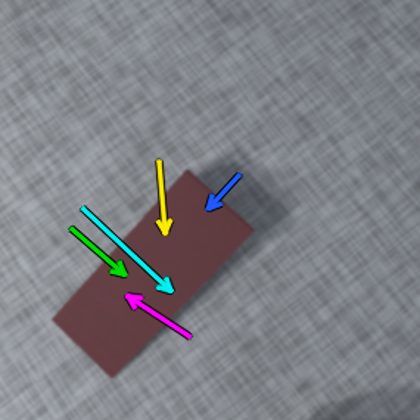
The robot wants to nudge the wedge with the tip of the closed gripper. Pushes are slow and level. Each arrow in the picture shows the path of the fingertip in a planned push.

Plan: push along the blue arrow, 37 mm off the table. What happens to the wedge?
It slides along with almost no turn.
